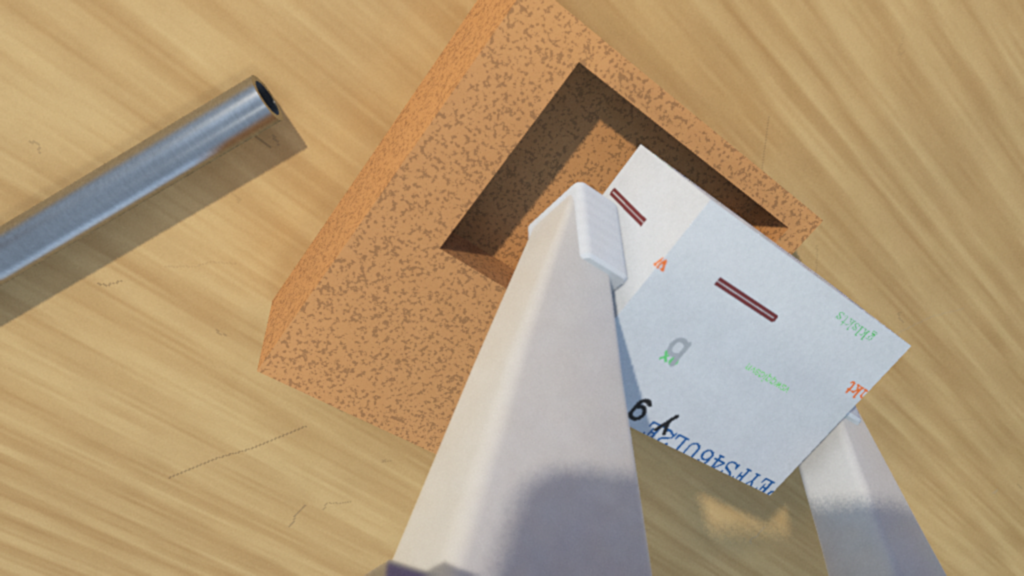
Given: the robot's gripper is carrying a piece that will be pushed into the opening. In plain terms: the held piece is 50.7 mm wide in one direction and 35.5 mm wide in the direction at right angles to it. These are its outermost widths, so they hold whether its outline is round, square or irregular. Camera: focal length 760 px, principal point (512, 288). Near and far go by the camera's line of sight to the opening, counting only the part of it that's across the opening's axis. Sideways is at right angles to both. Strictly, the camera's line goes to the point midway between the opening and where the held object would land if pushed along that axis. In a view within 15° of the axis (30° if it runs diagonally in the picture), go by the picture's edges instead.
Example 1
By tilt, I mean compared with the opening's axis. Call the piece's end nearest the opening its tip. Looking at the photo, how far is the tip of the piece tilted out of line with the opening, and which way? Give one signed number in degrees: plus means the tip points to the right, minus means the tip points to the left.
-3.3°

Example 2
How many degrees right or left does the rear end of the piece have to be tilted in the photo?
3.3° left.

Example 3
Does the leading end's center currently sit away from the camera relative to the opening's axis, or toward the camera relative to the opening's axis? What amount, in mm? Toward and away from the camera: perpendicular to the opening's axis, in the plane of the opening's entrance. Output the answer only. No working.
Away, 7 mm

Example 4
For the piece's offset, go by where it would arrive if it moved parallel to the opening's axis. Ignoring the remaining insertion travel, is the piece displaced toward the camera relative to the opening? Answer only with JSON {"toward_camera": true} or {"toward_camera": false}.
{"toward_camera": false}

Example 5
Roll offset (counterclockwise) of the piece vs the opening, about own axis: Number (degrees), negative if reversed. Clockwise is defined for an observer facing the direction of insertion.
0.9

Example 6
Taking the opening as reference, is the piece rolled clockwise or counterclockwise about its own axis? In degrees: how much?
Counterclockwise, 0.9°

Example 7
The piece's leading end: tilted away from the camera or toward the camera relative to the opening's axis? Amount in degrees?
Toward, 2.6°

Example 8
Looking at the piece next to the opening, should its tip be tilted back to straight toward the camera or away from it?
Its tip should be tilted back away from the camera.
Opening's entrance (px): (620, 237)
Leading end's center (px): (677, 293)
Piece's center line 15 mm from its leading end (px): (714, 334)
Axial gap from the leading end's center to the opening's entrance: 17 mm
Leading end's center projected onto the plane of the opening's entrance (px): (648, 254)
